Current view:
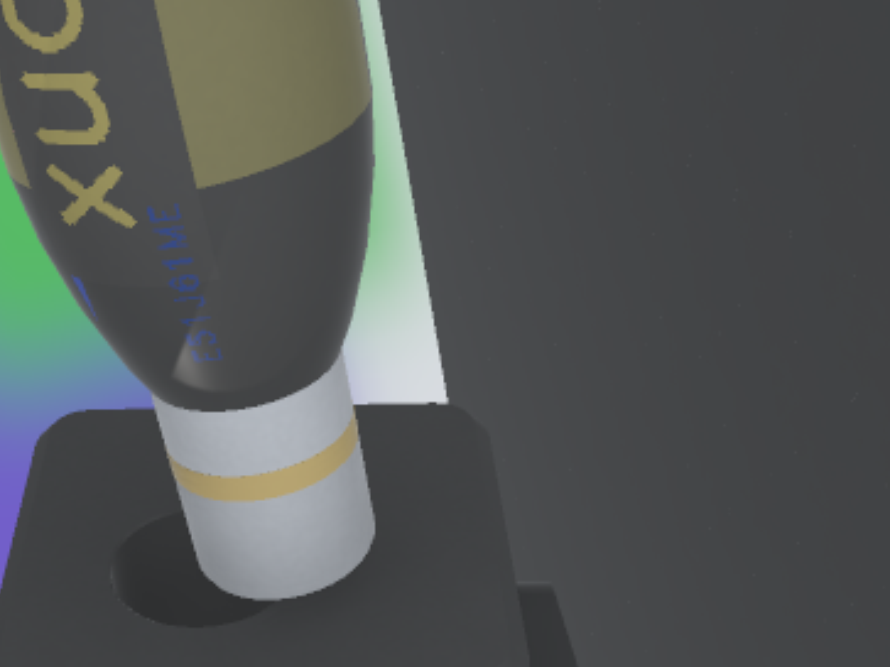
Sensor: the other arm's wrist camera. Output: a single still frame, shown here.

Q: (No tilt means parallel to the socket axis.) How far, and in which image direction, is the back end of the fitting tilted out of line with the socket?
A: 9° to the left

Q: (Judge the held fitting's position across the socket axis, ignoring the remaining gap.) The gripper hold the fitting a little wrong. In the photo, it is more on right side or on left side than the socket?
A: Right side

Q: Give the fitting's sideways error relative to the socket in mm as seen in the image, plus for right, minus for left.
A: +7 mm

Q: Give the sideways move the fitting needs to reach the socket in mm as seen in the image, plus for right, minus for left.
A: -7 mm

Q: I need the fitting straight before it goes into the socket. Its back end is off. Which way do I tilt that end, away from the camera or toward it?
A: Toward the camera.

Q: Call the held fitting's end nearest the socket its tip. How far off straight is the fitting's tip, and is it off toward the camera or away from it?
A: 3°, toward the camera
